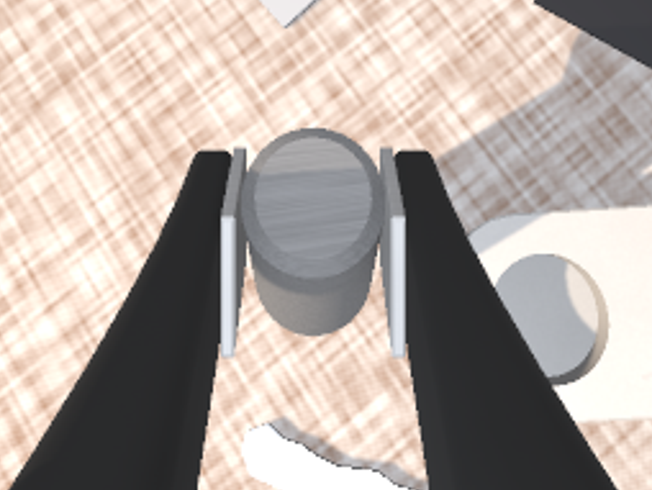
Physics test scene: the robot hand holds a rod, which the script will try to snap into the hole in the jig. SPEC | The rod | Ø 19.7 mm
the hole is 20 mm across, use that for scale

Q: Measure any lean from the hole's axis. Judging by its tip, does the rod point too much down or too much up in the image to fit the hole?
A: down

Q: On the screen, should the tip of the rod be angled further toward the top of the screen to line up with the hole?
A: Yes

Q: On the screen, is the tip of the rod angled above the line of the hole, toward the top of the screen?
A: No

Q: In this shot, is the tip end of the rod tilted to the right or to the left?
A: It's tilted to the left.

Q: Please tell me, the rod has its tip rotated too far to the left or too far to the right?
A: Too far to the left.

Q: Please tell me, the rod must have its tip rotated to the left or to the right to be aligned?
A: To the right.

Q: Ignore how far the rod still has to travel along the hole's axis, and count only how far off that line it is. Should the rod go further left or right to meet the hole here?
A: right

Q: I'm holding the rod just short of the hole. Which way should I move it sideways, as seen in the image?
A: Right.

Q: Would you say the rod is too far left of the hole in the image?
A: Yes

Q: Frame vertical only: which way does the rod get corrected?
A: Toward the bottom

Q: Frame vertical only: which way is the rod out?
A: Toward the top
